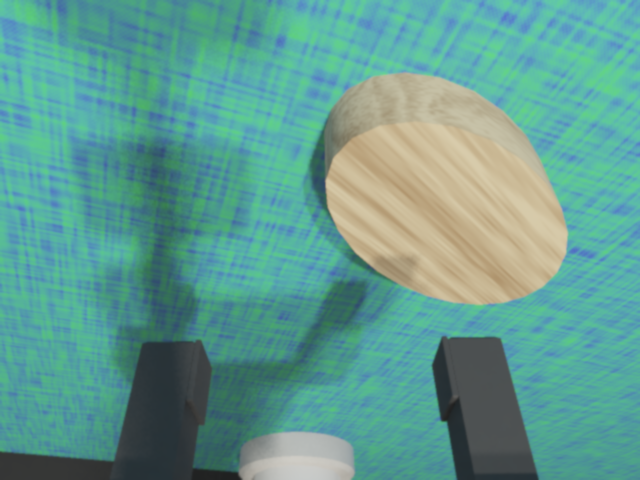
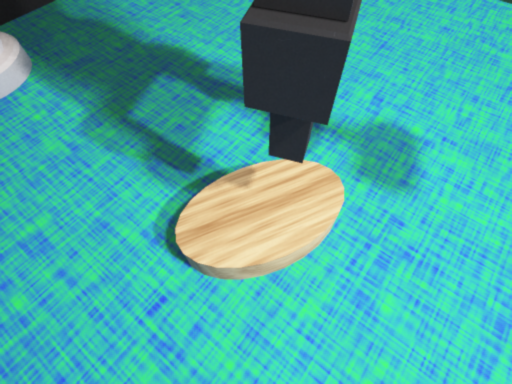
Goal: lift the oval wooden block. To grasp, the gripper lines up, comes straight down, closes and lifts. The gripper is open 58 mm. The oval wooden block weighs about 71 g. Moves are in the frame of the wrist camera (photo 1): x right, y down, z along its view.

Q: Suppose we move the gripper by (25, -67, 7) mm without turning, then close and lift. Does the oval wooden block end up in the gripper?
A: No.

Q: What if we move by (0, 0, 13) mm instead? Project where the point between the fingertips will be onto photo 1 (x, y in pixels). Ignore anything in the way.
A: (321, 341)

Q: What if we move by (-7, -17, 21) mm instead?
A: (298, 280)
